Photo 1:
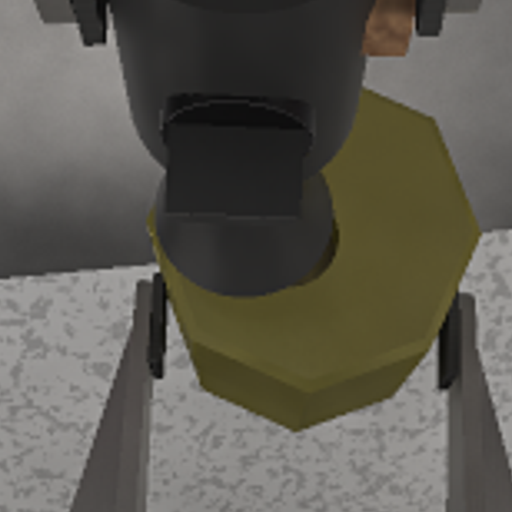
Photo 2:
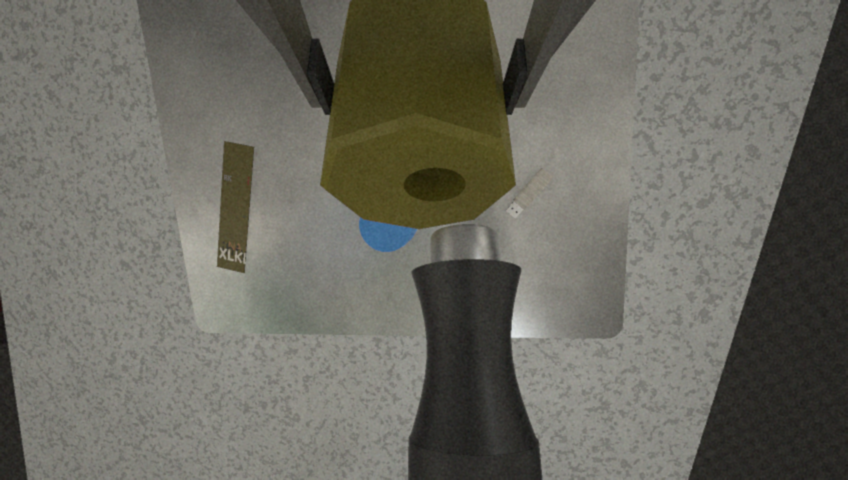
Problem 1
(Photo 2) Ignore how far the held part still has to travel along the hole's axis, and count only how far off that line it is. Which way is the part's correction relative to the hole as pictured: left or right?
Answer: Left
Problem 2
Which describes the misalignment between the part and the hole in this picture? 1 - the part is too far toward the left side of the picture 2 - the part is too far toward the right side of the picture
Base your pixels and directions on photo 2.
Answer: 2
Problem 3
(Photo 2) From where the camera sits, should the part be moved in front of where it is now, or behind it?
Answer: behind
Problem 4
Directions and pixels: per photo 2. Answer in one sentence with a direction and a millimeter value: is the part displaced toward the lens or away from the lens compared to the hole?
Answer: It is displaced 5.0 mm toward the lens.
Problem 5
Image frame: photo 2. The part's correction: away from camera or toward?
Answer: Away from the camera.
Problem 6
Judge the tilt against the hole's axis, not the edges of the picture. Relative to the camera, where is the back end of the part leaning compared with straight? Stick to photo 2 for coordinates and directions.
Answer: Away from the camera
